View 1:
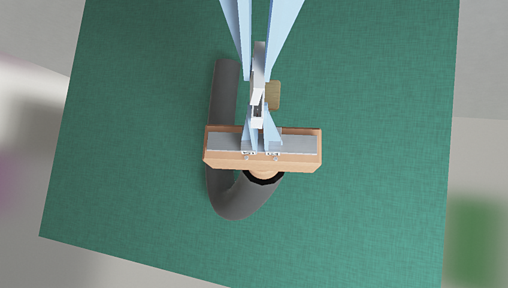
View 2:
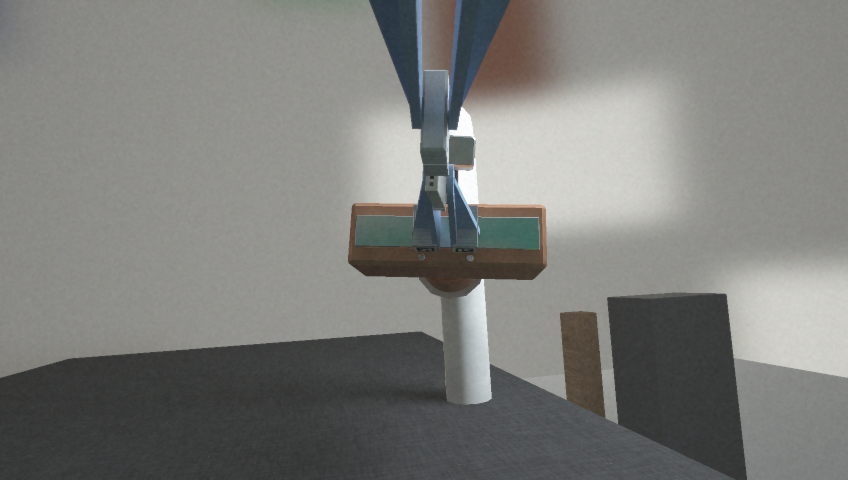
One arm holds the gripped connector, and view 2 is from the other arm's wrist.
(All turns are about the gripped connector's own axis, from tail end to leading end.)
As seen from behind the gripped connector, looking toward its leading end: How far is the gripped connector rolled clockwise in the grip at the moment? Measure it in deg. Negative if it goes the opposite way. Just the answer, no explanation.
-2

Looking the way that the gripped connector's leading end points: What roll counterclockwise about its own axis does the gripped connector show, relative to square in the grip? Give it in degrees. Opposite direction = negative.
2

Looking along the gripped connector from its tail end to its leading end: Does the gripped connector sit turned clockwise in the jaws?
no
